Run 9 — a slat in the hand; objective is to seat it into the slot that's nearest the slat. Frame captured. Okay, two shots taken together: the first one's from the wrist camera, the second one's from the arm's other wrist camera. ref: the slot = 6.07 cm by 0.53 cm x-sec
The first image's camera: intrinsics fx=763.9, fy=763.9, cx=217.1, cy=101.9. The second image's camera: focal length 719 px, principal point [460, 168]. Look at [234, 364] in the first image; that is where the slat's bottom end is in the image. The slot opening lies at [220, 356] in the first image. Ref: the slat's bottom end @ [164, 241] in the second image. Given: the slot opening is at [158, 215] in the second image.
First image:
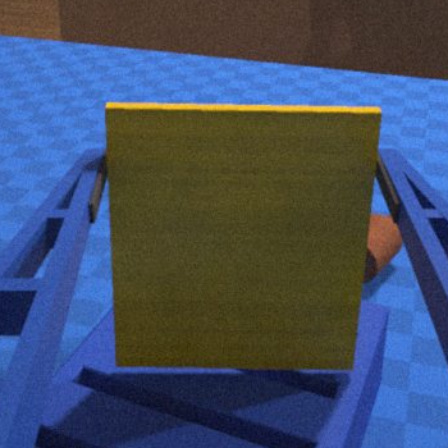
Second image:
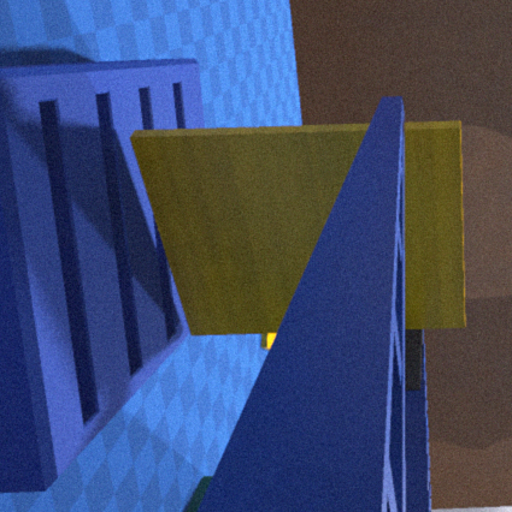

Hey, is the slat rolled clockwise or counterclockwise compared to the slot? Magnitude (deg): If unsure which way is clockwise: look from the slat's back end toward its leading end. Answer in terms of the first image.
counterclockwise, 23 degrees

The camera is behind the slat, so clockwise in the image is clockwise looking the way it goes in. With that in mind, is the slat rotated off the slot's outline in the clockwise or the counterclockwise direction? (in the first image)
It's rotated off in the counterclockwise direction.

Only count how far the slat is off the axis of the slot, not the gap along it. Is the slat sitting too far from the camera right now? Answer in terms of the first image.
No

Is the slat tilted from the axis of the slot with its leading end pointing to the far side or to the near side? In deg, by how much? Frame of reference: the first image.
0 degrees

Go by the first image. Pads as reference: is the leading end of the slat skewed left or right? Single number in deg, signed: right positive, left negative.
-1

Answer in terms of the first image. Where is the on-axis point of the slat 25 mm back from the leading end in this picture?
[237, 281]

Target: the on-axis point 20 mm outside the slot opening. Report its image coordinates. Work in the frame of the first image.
[221, 292]

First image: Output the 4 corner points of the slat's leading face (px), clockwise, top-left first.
[117, 358], [351, 362], [353, 371], [115, 367]

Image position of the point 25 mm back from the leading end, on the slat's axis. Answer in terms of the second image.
[272, 238]

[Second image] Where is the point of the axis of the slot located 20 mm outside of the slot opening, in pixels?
[242, 212]

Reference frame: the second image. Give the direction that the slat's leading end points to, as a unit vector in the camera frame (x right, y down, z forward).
[-1.00, 0.03, -0.01]

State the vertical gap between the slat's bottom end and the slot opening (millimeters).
2.5 mm

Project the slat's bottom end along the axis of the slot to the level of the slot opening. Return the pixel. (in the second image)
[153, 242]

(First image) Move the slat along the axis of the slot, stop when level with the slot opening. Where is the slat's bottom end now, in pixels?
[234, 372]

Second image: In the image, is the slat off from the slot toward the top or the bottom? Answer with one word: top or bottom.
bottom
